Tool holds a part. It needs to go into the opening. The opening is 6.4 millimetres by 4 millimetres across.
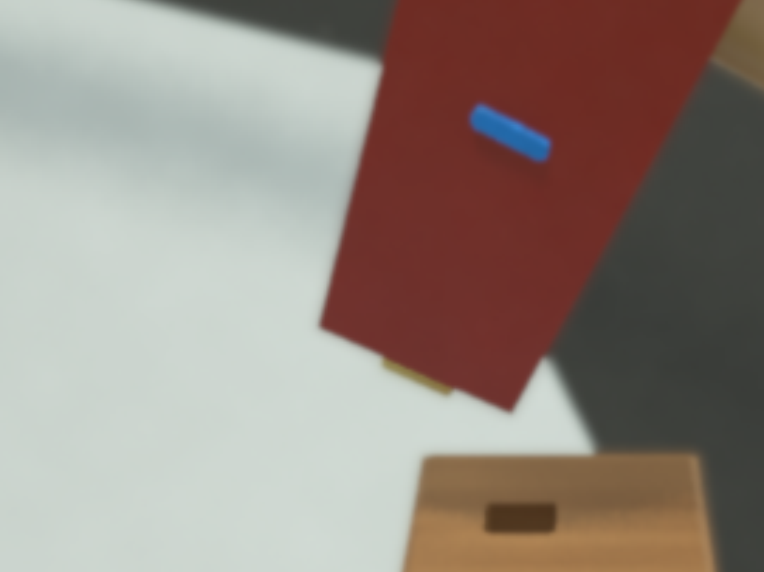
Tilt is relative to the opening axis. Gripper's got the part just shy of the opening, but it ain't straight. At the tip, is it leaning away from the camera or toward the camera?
Away

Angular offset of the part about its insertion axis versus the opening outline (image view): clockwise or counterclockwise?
clockwise

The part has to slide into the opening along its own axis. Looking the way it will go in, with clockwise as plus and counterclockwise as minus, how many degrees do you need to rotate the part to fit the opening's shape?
-10°

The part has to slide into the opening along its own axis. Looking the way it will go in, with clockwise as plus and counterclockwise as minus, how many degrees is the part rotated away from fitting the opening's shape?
+10°

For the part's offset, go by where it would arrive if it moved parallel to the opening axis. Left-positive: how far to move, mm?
-7 mm

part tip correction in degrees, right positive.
20
